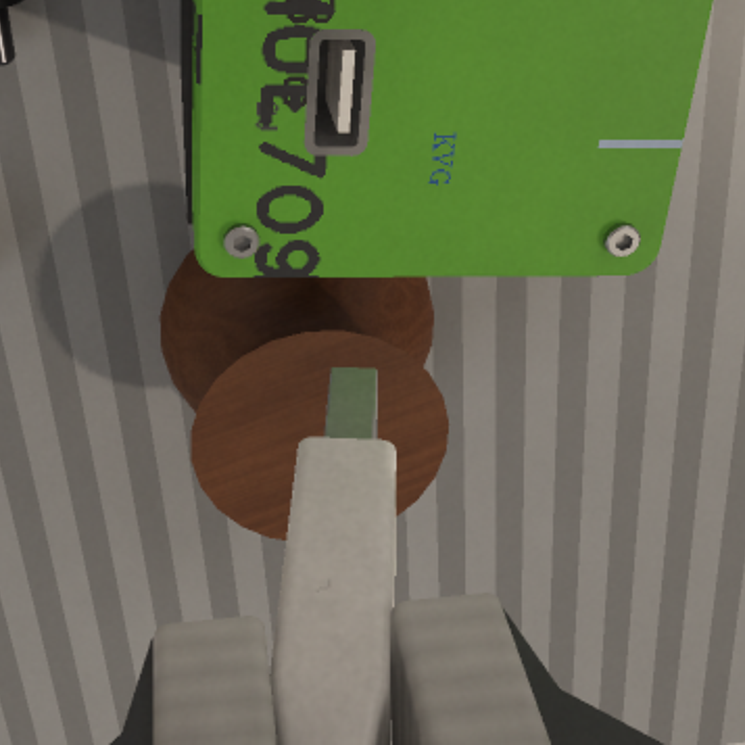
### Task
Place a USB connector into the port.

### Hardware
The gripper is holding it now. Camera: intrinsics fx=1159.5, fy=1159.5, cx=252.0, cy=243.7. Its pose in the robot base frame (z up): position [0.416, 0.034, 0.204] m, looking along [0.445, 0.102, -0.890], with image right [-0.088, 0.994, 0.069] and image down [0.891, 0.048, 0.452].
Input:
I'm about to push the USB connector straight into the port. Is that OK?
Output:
Not yet. Tilt the USB connector's tail end 13° right and 4° toward the camera, pivoting on its tip. Turn it 5° clockwise, as seen from its tail end. Shift the USB connector 8.4 mm right and 21.9 mm toward the camera. Then push it straight in.
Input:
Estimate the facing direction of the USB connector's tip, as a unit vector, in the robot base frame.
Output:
[-0.15, 0.18, -0.97]
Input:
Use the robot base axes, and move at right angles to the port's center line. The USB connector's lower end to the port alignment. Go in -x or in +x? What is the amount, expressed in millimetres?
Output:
23.4 mm -x
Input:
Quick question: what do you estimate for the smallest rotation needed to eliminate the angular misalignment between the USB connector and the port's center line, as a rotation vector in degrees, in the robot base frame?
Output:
[-10, -9, 0]
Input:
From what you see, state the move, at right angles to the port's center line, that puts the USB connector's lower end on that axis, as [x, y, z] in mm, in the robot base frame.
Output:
[-23.4, -0.7, 0.0]
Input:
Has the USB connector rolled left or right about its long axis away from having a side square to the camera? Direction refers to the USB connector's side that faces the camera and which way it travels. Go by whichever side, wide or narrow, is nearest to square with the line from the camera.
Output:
Left
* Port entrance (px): x=339, y=94
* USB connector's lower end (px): x=355, y=412
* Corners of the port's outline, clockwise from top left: x=320, y=39, x=365, y=39, x=357, y=146, x=313, y=146
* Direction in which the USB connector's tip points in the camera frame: [0.12, -0.56, 0.82]
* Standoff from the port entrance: 27.6 mm
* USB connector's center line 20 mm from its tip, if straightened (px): x=390, y=551
